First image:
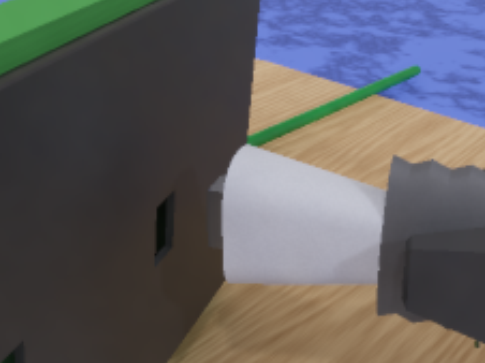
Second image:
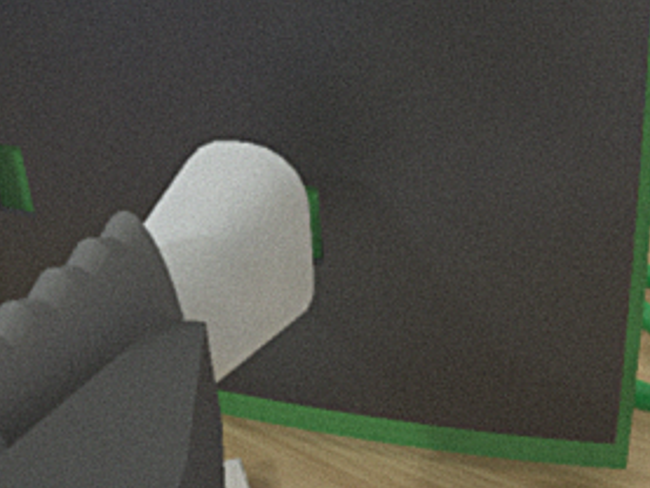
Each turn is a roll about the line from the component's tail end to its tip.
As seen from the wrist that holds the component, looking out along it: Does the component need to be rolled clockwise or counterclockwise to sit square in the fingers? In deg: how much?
counterclockwise, 2 deg
